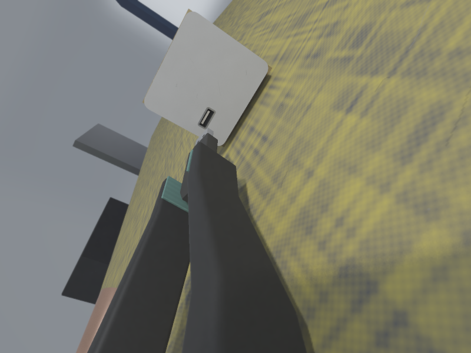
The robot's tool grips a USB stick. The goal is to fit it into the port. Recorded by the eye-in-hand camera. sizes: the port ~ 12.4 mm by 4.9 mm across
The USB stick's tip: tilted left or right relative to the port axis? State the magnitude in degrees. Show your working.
Tip at [204, 136]
10 mm back along its center line: [203, 144]
If it were straight, that would be at [206, 140]
The difference has a component of 2.9 px left
At about 1.75 px/mm, that's 2.9 / 1.75 = 1.7 mm
Its tail end leans asin(1.7 / 10) = 10° that way, so its tip points right
Answer: right, 10°
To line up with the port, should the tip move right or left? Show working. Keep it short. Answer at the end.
Tip at [204, 136], port at [206, 118]
Gap along the axis ≈ 22.2 mm
Pushed straight in, it lands at [202, 127]
Its miss has a component of 4.7 px left
Scale that way ≈ 1.49 px/mm
Offset = 4.7 / 1.49 = 3.2 mm
Answer: right
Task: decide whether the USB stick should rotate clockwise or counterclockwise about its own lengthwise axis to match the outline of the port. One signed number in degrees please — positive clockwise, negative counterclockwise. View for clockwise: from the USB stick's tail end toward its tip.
-7
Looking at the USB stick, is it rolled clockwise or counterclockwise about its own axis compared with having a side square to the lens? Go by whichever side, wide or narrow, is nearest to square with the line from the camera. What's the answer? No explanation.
clockwise
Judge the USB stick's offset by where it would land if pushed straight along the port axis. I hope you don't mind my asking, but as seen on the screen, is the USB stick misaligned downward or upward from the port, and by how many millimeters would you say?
Downward, 6.1 mm
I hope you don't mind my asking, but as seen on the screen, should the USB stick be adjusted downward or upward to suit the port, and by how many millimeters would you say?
Upward, 6.1 mm
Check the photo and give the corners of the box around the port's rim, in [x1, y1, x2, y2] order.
[198, 108, 214, 128]
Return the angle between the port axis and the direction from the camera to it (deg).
12°
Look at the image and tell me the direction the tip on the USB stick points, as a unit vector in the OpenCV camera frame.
[0.00, -0.63, 0.77]
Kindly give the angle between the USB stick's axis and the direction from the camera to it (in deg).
31°
